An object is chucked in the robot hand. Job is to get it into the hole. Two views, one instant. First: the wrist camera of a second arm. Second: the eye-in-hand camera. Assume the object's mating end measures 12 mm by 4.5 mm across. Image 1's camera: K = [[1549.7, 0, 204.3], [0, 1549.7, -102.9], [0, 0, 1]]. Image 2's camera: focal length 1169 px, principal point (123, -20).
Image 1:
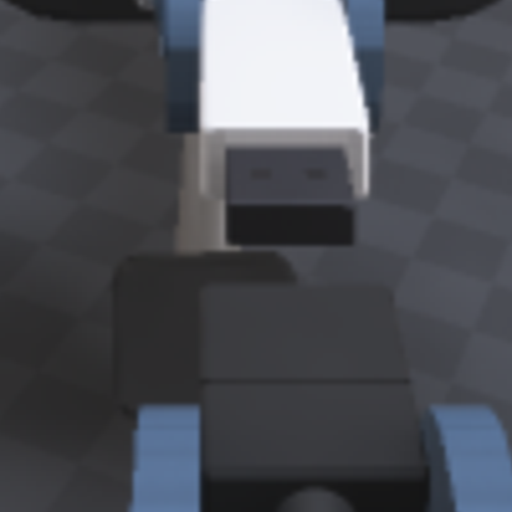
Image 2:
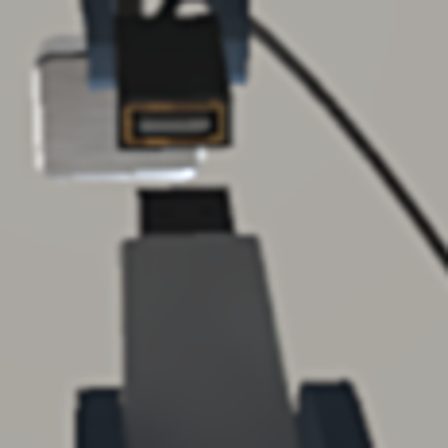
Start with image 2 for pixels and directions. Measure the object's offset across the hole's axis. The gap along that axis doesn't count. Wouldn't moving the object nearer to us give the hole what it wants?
Yes
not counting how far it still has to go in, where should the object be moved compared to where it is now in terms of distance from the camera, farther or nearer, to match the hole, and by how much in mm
nearer, 3 mm
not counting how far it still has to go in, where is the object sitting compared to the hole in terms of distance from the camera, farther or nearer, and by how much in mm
farther, 3 mm
